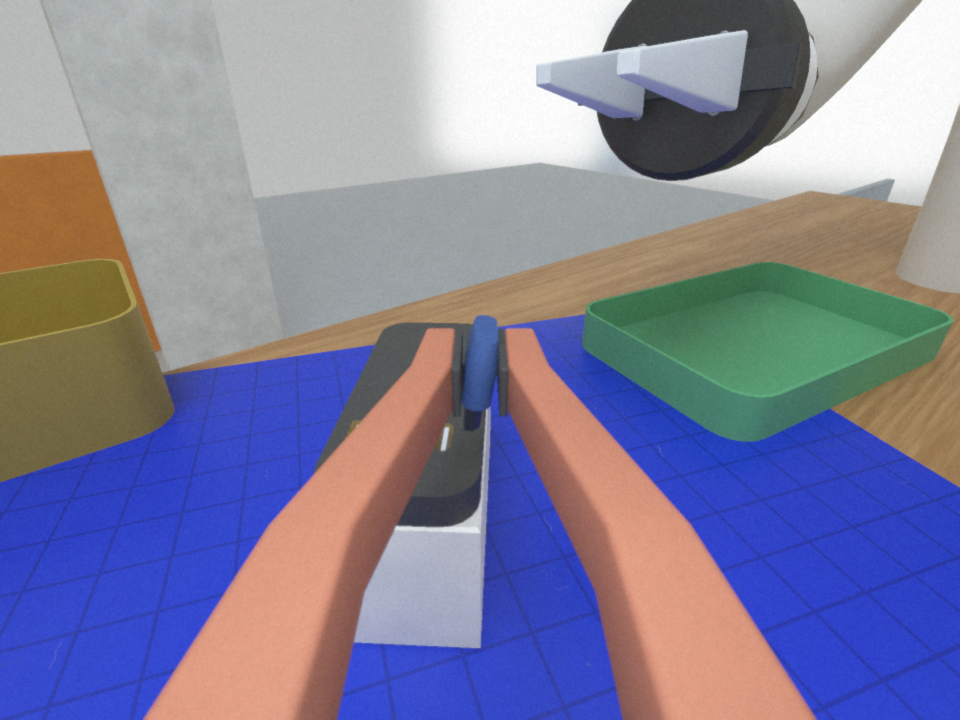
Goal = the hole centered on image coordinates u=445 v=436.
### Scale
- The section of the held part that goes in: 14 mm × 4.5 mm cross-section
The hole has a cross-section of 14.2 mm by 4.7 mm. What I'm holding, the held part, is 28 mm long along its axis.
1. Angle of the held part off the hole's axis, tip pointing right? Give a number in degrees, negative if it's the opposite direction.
-7.8
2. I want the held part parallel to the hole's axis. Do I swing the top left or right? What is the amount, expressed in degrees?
left, 7.8°
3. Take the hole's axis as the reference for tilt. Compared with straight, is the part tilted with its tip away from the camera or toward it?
It's tilted with its tip away from the camera.
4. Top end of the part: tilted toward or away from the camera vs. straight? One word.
toward
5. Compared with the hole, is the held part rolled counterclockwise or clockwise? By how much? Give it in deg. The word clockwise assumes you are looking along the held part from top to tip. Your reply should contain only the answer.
counterclockwise, 2.7°
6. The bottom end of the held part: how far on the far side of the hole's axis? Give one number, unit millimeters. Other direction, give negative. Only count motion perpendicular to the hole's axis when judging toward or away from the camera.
-12
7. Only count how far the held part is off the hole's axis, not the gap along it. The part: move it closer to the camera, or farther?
Farther
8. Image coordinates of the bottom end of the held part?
(471, 415)
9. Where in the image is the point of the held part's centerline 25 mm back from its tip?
(484, 339)
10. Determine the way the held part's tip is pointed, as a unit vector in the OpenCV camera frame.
[-0.14, 0.84, 0.53]
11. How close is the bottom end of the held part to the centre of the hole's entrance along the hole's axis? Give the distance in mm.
16 mm
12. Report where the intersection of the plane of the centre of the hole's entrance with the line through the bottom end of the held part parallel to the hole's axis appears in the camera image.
(472, 459)
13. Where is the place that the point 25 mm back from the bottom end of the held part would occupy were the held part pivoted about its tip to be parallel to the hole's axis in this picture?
(470, 335)
